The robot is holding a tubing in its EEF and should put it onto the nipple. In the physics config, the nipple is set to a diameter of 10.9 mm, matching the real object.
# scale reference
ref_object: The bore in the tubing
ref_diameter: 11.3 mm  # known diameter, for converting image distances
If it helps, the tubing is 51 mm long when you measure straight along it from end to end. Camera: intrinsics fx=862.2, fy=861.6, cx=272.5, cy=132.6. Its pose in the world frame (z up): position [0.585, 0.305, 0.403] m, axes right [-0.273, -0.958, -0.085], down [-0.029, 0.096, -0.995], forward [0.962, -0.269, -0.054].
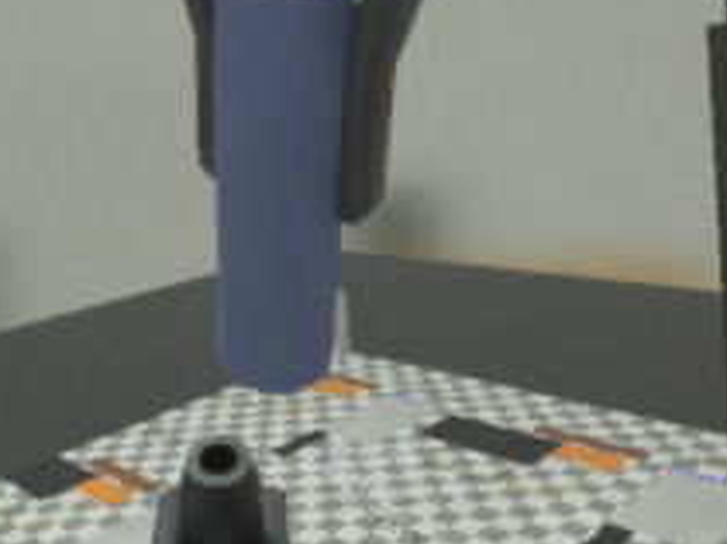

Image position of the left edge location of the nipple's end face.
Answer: (185, 460)
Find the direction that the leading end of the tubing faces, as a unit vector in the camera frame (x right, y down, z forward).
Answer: [-0.02, 0.89, 0.46]
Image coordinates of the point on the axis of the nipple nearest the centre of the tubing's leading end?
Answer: (215, 386)
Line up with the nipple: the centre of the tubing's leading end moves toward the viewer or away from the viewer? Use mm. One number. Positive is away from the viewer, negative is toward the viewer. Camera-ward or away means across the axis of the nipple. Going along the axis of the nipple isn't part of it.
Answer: -5.8
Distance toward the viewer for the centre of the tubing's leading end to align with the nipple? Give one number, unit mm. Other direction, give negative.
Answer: +5.8
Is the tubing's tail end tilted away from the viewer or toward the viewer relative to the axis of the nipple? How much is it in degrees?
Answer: 1.7 degrees toward
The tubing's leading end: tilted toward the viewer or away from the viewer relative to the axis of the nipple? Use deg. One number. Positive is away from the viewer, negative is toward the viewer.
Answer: +1.7
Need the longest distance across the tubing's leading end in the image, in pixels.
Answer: 115
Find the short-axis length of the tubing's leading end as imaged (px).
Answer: 79
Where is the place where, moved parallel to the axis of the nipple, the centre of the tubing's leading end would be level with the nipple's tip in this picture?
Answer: (275, 424)
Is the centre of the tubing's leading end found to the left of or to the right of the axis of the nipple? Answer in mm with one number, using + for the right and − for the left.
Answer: +7.5
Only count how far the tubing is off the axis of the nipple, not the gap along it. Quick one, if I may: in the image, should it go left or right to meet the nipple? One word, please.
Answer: left
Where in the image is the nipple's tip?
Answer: (218, 459)
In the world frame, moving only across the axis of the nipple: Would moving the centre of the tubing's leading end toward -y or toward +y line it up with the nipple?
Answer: +y
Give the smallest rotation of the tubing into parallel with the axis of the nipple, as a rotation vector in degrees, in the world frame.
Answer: [0, 2, 0]
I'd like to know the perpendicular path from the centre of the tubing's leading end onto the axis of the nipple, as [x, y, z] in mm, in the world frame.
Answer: [-3.3, 8.7, -1.7]
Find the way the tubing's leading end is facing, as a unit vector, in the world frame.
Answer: [0.42, -0.02, -0.90]
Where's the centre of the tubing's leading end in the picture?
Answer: (275, 353)
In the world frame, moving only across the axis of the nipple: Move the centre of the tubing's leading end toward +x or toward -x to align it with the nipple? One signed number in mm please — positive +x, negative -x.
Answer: -3.3
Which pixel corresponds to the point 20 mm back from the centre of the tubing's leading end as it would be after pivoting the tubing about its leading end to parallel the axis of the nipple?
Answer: (275, 220)
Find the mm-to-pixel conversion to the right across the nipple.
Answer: 7.8
